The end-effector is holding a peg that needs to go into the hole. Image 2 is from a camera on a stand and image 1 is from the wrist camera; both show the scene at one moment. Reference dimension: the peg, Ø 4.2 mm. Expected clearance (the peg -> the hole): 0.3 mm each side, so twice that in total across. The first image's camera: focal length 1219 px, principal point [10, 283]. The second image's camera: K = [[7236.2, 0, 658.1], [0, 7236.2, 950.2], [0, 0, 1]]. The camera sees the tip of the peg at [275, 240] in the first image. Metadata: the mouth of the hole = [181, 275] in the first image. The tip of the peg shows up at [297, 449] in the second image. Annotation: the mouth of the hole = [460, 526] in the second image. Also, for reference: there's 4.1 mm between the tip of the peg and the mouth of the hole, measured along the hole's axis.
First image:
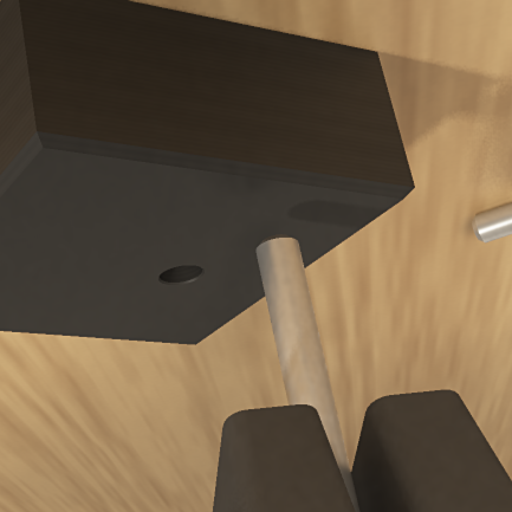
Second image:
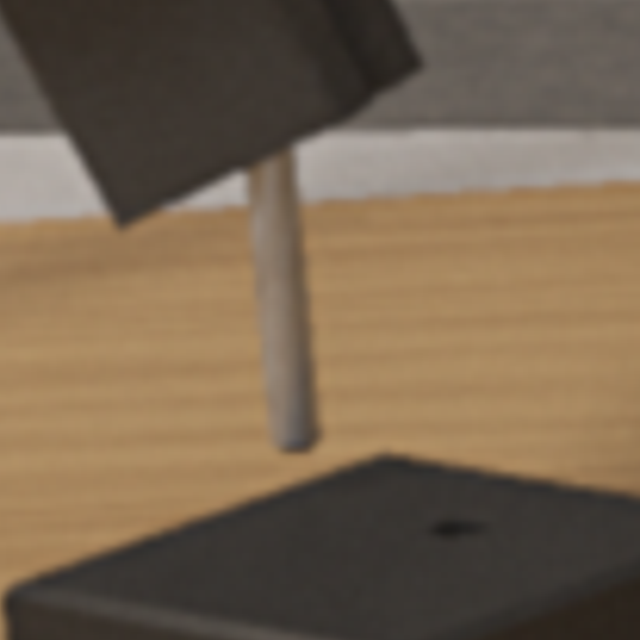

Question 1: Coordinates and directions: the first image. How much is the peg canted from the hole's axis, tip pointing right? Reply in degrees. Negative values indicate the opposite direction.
0
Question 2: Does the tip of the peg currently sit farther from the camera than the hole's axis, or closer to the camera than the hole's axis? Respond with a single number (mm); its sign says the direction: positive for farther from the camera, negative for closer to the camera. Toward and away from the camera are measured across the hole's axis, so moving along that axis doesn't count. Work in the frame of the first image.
-13
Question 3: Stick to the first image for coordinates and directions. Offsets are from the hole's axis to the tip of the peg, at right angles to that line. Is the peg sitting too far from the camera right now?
No
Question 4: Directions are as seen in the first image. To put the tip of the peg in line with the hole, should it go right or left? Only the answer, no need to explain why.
Left
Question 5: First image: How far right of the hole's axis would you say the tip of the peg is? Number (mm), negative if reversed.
+10
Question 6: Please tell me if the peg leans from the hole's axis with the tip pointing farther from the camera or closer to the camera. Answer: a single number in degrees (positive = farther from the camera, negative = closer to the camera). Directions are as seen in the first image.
0
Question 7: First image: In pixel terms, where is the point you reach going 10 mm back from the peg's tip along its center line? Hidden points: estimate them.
[296, 334]
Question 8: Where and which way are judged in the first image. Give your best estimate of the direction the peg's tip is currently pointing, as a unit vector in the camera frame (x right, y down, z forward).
[-0.11, -0.91, 0.41]
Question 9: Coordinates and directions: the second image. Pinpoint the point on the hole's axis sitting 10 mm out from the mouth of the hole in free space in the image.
[449, 401]
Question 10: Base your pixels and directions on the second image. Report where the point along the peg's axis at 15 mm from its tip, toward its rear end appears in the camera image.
[279, 264]
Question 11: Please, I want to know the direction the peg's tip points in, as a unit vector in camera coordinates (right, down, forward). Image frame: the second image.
[0.07, 0.94, 0.33]
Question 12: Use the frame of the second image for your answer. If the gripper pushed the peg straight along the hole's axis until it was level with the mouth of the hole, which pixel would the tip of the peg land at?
[301, 500]
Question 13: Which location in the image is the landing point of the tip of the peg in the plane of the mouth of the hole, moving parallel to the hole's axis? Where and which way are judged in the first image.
[267, 204]
